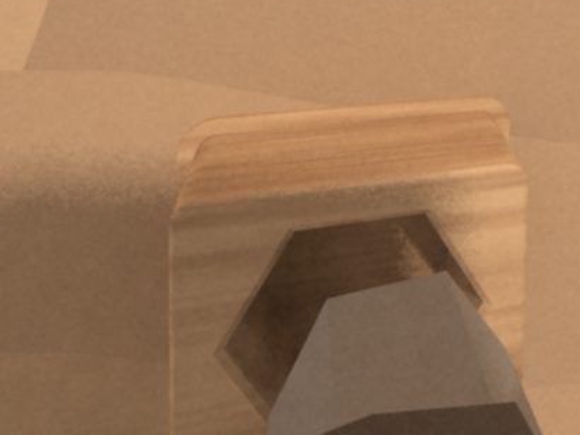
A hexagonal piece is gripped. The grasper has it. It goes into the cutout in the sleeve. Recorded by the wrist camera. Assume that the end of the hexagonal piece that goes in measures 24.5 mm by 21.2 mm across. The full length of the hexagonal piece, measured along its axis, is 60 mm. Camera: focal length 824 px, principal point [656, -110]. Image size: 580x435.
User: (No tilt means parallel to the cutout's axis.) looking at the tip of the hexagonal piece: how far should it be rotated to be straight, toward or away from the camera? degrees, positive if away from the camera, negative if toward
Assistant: -2.8°
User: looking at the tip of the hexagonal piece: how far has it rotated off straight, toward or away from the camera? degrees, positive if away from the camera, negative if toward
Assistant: +2.8°
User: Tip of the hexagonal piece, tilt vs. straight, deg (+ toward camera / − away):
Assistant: -2.8°
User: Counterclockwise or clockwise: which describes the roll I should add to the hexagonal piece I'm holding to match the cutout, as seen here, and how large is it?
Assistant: Clockwise, 3.7°.
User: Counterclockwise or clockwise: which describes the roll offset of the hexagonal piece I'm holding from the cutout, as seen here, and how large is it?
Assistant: Counterclockwise, 3.7°.
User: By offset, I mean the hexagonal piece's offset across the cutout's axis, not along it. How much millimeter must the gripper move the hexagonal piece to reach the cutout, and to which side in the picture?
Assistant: 2.8 mm to the left
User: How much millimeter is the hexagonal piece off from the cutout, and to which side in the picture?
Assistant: 2.8 mm to the right
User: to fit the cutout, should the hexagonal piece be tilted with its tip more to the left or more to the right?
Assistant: right
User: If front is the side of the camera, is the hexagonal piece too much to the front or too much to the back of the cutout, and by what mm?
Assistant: Too much to the back, 2.0 mm.
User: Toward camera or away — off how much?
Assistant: 2.0 mm away from the camera.
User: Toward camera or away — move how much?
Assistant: 2.0 mm toward the camera.
